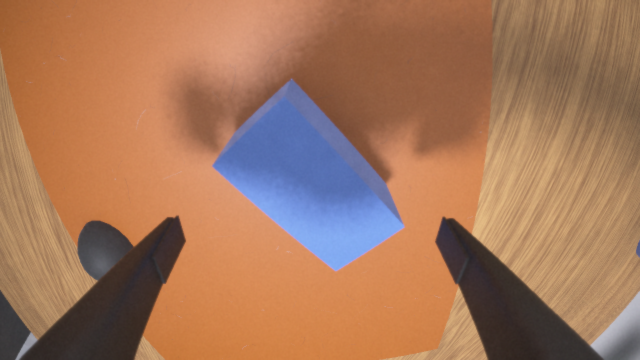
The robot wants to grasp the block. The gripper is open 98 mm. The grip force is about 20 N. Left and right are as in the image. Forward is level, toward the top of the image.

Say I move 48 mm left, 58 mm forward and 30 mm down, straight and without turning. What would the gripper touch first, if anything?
Nothing

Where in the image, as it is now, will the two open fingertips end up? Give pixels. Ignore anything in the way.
(95, 76) and (311, 56)

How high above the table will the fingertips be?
28 mm
